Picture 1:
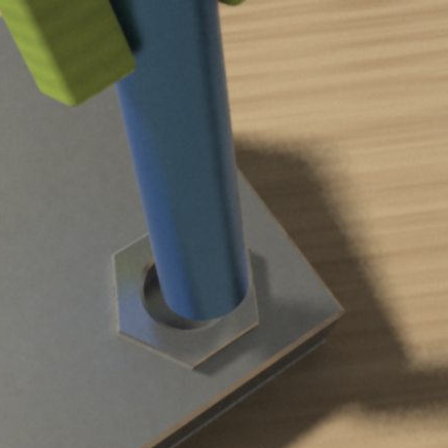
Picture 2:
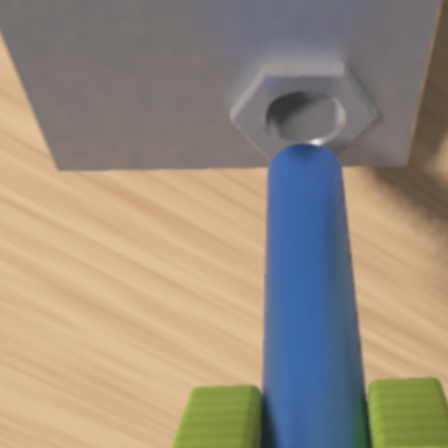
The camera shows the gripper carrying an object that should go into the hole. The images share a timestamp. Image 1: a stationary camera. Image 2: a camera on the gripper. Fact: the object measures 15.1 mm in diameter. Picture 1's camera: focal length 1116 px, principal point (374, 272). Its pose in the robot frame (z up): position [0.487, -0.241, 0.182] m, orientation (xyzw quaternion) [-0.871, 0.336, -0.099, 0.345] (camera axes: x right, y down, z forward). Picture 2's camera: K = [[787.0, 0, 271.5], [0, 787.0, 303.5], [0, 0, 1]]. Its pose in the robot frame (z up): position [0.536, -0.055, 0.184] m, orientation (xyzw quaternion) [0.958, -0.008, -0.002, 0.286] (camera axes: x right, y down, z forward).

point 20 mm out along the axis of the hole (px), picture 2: (306, 202)
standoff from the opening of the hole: 11.3 mm
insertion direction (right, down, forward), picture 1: [-0.27, 0.32, 0.91]
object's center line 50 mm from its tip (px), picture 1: (170, 77)
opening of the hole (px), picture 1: (186, 288)
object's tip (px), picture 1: (205, 283)
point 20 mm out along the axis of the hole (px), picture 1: (199, 251)
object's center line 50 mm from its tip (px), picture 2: (312, 357)
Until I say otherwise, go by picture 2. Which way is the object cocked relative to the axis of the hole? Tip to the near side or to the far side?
far side
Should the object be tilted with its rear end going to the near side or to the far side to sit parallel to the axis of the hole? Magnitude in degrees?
far side, 21°
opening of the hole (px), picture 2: (303, 120)
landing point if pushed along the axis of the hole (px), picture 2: (303, 131)
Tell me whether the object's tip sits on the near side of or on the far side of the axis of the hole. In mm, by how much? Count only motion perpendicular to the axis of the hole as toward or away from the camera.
far side, 3.4 mm
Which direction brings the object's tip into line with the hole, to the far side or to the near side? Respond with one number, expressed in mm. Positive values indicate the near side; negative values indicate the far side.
+3.4
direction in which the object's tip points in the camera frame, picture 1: [-0.03, 0.57, 0.82]
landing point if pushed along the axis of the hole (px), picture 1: (197, 303)
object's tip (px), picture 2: (304, 176)
